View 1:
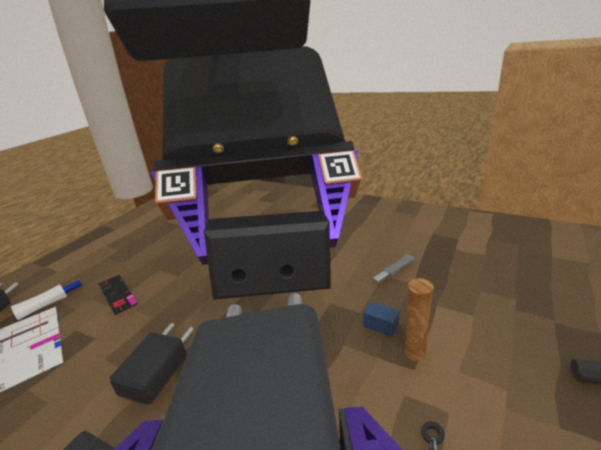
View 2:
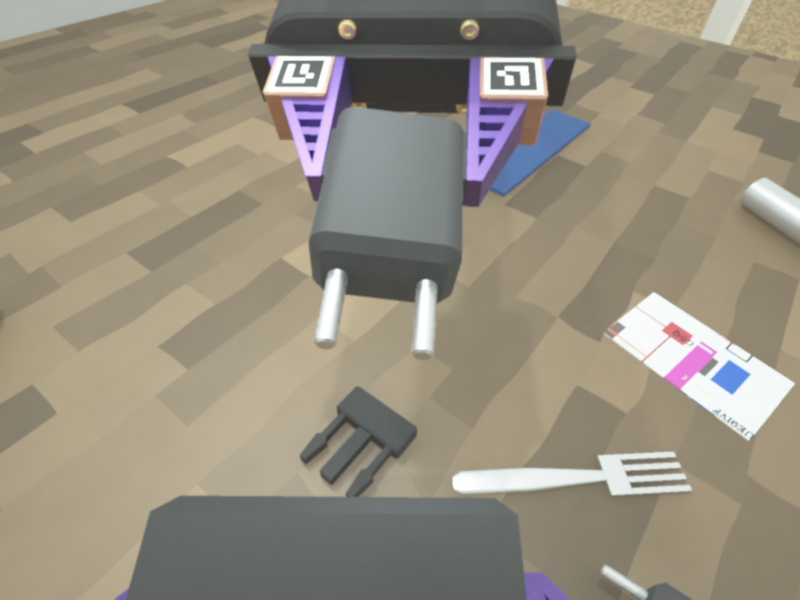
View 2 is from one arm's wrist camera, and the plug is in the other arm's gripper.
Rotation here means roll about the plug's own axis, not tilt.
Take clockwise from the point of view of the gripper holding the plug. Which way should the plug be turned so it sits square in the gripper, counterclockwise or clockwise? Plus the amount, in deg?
clockwise, 7.6°
